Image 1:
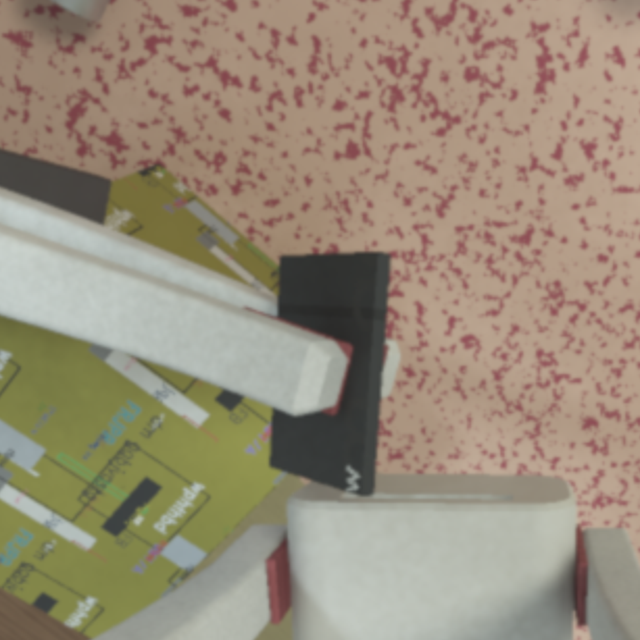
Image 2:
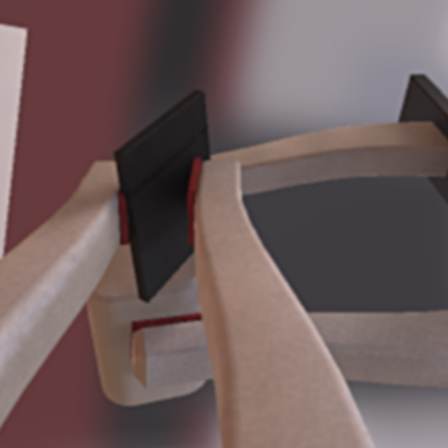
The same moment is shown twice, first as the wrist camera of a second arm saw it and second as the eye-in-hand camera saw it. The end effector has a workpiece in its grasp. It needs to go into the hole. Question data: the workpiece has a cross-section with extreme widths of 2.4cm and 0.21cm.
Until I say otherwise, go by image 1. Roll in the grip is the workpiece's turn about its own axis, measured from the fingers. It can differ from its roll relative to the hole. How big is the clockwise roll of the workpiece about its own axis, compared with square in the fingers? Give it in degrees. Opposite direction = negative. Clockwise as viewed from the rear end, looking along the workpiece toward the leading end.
29
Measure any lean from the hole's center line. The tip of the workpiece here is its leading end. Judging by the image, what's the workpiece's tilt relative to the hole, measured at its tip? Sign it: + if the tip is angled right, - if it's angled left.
-5°
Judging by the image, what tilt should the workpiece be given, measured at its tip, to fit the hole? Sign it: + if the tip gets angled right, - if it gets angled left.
5°
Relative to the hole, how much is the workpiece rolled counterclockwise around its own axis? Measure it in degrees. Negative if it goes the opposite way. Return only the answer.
-43
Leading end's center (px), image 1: (318, 480)
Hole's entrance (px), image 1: (427, 496)
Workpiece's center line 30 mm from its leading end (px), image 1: (331, 268)
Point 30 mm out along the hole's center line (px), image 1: (424, 284)
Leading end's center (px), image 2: (180, 261)
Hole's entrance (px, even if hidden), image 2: (169, 216)
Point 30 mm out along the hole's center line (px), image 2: (160, 99)
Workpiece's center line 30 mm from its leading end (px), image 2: (163, 128)
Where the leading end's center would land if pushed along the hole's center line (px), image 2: (181, 269)
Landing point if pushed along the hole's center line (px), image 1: (318, 495)
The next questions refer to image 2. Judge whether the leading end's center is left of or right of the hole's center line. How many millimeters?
Right, 2 mm
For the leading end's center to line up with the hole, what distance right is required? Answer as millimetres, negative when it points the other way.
-2
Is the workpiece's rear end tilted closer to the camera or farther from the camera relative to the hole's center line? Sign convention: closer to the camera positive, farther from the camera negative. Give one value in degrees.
-5
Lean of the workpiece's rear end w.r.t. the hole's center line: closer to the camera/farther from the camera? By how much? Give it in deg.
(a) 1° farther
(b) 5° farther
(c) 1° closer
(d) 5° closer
b
